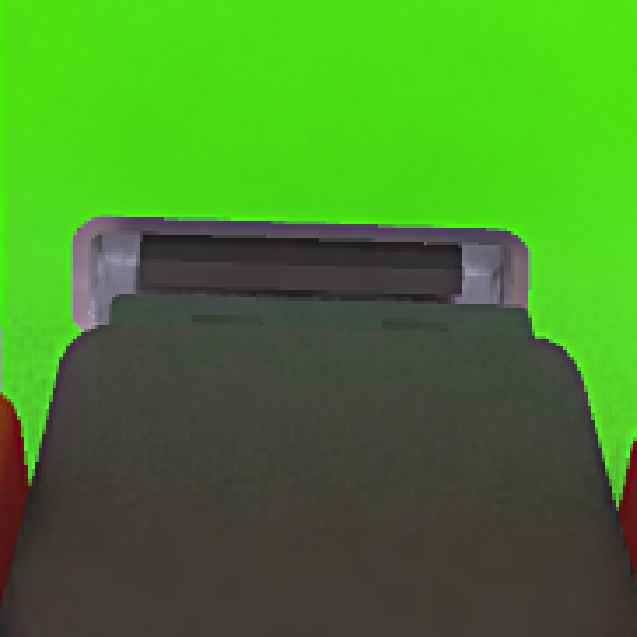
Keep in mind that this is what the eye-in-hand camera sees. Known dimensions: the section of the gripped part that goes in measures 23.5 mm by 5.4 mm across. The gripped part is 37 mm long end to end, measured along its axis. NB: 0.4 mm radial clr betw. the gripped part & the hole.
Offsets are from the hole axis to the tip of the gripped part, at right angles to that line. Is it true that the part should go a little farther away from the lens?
No

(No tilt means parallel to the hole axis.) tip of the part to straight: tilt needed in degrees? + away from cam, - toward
-9°

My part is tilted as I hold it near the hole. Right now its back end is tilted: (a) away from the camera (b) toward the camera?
b

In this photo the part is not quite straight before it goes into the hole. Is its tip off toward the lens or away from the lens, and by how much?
Away from the lens, 9°

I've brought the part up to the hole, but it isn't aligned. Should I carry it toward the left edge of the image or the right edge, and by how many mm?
The left edge, 1.2 mm

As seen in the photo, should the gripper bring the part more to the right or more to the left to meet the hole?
It should bring it more to the left.
